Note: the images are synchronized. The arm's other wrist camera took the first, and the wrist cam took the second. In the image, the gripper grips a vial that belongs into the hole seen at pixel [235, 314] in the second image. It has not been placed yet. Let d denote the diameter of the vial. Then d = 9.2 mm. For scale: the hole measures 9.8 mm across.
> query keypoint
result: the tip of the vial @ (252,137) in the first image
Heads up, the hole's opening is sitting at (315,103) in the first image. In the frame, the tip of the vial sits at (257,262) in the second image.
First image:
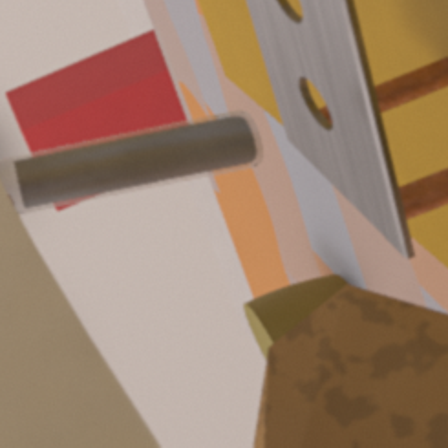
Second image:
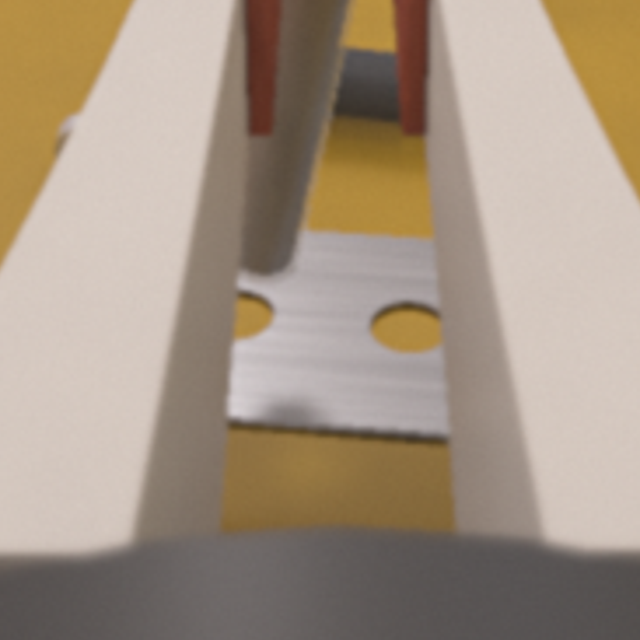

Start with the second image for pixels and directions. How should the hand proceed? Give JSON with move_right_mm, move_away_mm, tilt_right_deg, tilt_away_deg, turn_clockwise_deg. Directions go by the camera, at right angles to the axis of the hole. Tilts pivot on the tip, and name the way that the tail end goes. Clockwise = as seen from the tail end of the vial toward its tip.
{"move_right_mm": -2.9, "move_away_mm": 8.0, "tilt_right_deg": -11, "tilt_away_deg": -1, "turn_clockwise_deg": 0}
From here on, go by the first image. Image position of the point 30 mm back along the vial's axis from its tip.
(66,175)
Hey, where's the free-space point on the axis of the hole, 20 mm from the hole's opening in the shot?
(202,149)
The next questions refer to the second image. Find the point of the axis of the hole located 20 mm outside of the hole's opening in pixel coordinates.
(230,178)
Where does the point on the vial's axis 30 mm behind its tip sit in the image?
(305,35)
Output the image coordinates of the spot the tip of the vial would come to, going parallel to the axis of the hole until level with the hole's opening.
(260,356)
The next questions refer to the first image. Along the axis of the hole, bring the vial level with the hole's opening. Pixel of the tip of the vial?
(334,104)
